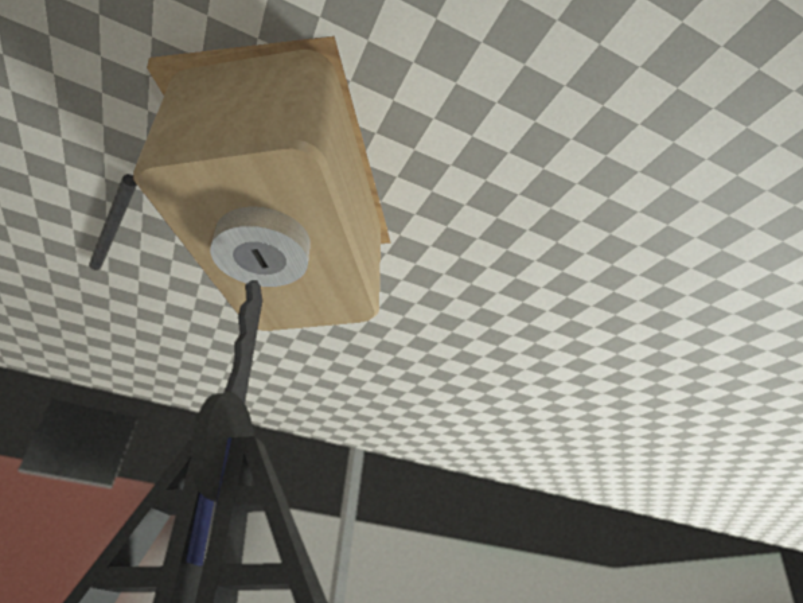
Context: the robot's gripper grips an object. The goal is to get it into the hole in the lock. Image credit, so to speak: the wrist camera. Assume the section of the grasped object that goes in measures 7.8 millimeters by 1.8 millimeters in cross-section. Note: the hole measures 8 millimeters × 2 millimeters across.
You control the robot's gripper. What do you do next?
It's lined up and straight, so guide it straight in.
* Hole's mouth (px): [259, 258]
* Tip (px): [255, 282]
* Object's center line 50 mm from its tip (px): [218, 483]
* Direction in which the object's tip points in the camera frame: [0.00, -0.83, 0.56]
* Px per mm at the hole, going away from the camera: 2.3
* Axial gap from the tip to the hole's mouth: 8 mm
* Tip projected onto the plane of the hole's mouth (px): [259, 258]
